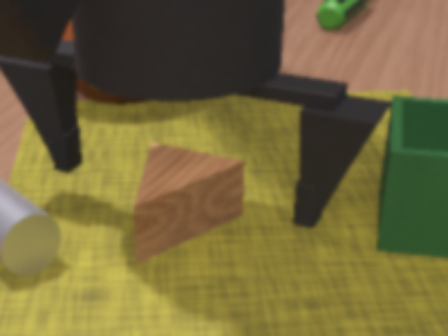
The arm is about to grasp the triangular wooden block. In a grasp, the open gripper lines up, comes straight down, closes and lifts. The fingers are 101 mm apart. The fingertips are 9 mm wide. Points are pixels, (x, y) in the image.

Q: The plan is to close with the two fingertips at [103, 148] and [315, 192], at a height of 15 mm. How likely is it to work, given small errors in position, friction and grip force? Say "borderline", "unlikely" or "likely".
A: borderline
